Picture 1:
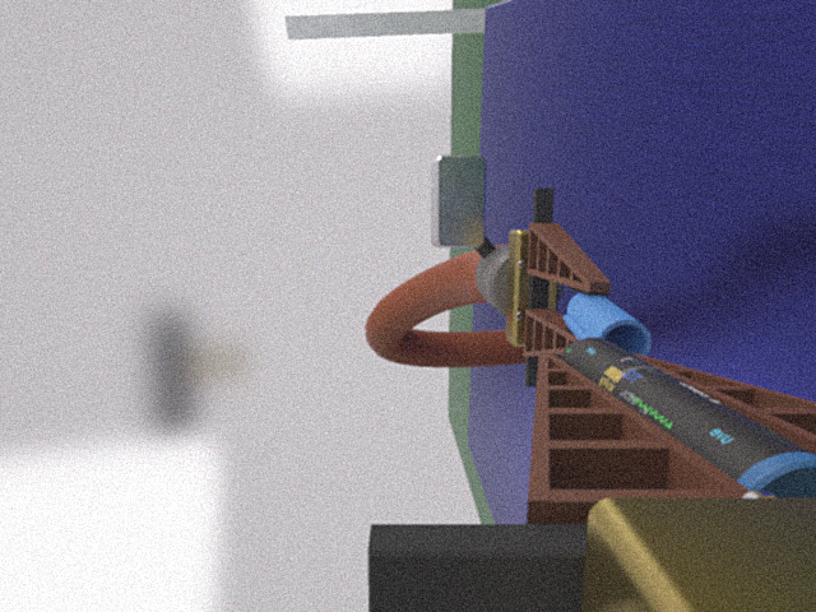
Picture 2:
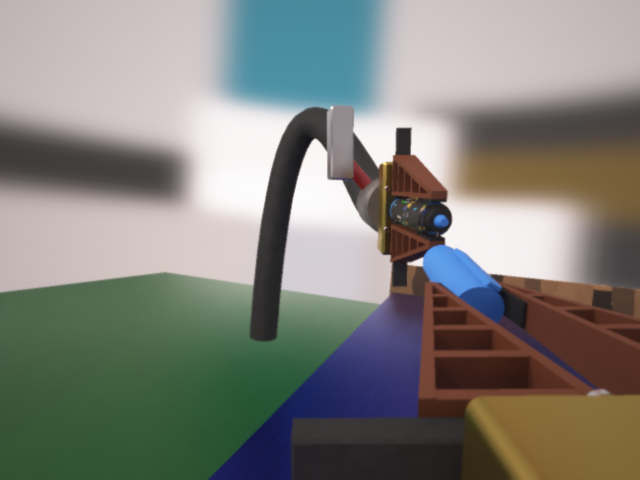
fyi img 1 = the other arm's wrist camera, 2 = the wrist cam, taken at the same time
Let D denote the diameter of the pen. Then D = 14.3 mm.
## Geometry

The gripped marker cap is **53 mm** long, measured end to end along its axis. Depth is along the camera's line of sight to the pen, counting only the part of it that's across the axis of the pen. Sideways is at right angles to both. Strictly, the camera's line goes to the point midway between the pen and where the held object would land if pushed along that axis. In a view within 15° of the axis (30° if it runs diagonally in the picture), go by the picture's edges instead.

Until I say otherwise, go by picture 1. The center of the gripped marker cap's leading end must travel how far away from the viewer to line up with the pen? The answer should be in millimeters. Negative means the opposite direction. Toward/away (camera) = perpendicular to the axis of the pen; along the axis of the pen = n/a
-16.3
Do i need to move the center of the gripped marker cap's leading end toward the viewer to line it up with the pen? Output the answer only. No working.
Yes
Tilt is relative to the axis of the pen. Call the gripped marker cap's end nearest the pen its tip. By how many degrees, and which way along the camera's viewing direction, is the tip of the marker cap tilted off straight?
5° toward the camera
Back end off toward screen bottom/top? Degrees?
Toward screen top, 7°
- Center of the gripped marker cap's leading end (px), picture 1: [624, 344]
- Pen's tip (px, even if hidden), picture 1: [573, 353]
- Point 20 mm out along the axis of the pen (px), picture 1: [555, 340]
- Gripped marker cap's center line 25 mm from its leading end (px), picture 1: [604, 325]
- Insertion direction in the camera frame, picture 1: [0.00, 0.17, -0.99]
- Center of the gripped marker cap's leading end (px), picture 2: [440, 262]
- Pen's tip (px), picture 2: [444, 222]
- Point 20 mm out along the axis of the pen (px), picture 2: [459, 226]
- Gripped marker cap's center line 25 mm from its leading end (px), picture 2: [455, 280]
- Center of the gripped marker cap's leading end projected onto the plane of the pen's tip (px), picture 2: [438, 260]
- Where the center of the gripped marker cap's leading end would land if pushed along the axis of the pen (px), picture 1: [630, 347]
